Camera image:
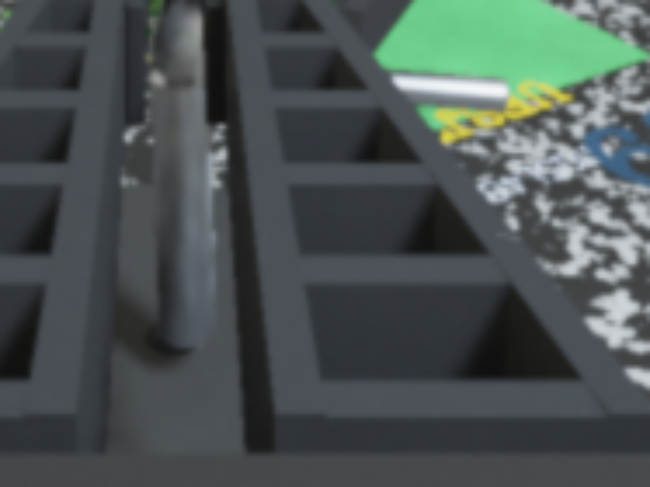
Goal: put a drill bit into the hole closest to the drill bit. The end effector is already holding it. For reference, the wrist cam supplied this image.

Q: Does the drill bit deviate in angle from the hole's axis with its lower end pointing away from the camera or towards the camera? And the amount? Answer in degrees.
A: 1 deg towards
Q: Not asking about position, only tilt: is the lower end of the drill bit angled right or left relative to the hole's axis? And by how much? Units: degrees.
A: 1 deg right
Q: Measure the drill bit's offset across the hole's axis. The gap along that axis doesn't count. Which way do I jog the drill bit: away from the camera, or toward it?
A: away
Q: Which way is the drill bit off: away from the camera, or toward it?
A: toward
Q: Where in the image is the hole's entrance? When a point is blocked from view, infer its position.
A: (173, 337)
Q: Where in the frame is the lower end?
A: (186, 333)
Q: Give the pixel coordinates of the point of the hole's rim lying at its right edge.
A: (200, 337)
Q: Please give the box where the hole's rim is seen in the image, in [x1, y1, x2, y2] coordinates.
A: [145, 318, 200, 356]
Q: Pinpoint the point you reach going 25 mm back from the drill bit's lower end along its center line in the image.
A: (182, 181)
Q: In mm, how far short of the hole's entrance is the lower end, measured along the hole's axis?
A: 6.8 mm
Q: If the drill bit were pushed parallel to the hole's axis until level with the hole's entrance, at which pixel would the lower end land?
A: (186, 373)
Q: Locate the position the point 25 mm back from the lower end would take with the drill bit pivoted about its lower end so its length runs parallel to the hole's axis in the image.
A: (186, 182)
